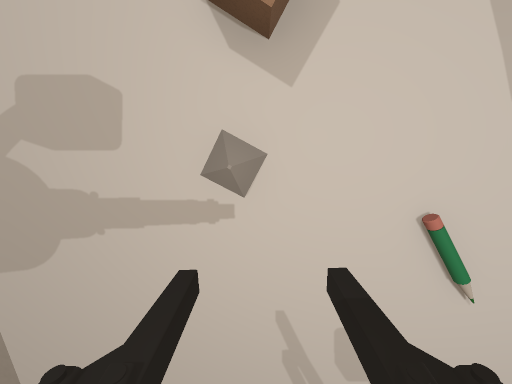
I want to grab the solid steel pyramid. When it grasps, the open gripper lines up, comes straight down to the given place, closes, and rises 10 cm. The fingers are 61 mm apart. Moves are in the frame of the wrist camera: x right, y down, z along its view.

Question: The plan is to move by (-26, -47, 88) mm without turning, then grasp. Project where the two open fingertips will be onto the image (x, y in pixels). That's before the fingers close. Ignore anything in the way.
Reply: (197, 187) and (264, 186)

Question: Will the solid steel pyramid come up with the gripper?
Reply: No

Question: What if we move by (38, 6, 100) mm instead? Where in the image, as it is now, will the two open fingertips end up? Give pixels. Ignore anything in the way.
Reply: (266, 242) and (330, 241)

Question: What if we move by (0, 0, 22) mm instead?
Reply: (209, 265) and (313, 263)
